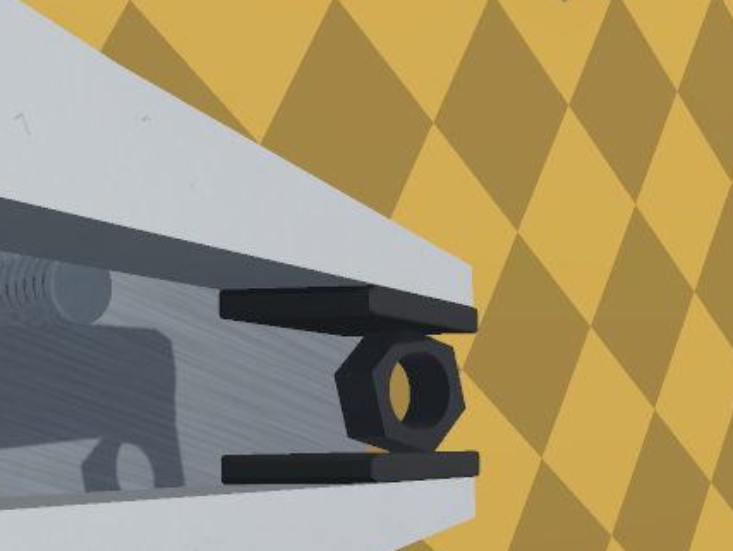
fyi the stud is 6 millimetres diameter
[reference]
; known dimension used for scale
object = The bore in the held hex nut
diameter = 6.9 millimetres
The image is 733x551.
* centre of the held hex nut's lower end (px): (380, 392)
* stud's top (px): (83, 285)
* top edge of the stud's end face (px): (82, 246)
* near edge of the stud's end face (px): (51, 284)
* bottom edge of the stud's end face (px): (83, 324)
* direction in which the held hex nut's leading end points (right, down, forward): [-0.80, 0.01, 0.61]
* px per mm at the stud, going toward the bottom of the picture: 13.5
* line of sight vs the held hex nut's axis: 41°
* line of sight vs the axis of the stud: 42°
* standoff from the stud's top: 5.0 mm
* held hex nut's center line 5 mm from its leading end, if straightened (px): (426, 393)
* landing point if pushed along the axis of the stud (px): (335, 391)
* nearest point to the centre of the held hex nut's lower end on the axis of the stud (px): (132, 284)

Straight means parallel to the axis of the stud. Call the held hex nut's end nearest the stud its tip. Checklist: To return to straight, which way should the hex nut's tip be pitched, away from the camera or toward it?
The tip should be pitched 10° toward the camera.

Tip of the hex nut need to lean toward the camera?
Yes

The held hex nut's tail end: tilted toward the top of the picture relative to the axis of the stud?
yes

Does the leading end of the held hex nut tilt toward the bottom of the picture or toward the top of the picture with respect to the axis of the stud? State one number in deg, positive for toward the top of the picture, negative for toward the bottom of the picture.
-3

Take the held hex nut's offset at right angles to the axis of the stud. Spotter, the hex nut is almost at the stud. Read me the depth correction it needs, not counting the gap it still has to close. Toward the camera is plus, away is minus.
+28.1 mm

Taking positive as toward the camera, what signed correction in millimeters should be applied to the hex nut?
+28.1 mm
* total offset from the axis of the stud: 29.3 mm
